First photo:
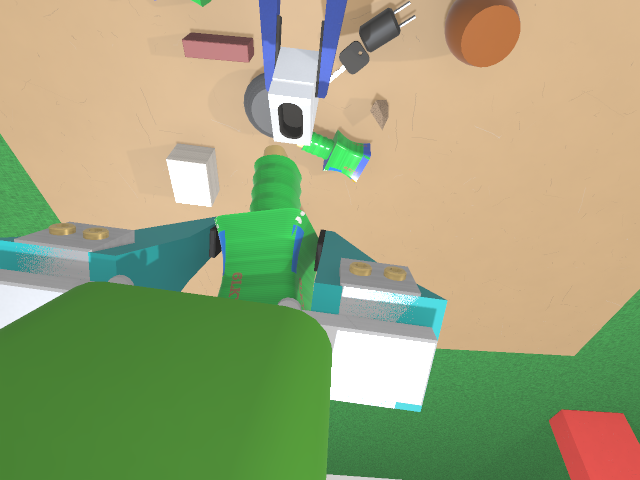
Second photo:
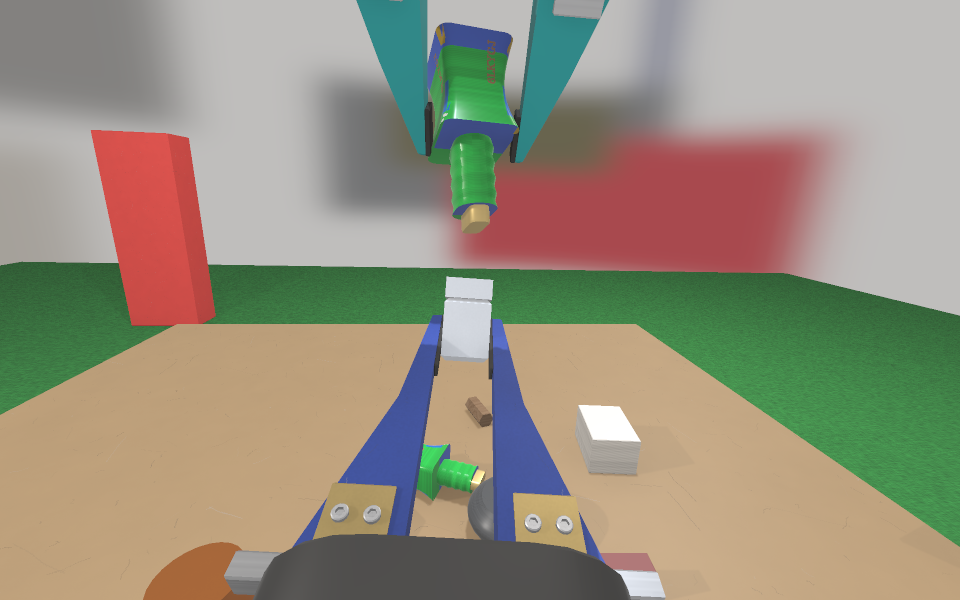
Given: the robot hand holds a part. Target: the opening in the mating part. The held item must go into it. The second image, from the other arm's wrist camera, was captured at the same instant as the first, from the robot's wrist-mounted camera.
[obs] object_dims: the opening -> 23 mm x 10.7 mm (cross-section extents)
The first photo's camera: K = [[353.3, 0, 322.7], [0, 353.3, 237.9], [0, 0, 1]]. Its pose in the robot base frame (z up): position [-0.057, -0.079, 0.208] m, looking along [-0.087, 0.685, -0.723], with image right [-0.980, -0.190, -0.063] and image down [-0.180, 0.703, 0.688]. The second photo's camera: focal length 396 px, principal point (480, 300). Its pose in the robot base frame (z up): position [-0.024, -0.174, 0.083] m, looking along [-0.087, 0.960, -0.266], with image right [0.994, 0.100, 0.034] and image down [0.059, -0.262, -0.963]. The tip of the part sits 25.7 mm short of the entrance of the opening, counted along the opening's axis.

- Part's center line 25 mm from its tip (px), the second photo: (472, 175)
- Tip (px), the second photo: (475, 227)

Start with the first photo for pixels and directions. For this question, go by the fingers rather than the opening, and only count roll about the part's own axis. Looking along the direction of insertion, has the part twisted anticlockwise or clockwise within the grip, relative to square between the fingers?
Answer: anticlockwise
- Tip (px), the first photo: (279, 159)
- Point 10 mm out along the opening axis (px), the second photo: (471, 261)

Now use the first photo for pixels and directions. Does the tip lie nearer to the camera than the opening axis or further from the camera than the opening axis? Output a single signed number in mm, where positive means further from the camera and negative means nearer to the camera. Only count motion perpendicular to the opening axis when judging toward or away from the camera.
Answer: -2.1

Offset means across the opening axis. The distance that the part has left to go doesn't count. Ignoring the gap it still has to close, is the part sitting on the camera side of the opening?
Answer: Yes

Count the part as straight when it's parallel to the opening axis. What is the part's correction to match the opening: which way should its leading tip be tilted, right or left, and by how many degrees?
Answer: Right, 7.1 degrees

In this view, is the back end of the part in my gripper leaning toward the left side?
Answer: No

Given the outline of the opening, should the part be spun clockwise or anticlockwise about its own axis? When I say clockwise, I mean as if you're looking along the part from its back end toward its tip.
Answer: Clockwise

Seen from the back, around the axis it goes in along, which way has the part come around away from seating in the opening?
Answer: Counterclockwise
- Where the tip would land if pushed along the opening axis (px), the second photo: (471, 282)
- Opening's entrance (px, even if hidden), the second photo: (469, 283)
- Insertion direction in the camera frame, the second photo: [-0.07, 0.99, -0.09]
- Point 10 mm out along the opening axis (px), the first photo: (287, 137)
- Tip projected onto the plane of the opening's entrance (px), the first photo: (288, 118)
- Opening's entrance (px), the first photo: (290, 122)

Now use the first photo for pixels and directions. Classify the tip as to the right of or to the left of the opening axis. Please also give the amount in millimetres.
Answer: 1.3 mm left

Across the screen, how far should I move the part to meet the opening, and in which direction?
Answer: 1.3 mm to the right
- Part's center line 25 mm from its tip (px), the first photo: (276, 206)
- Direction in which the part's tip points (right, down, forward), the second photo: [0.06, 0.99, -0.09]
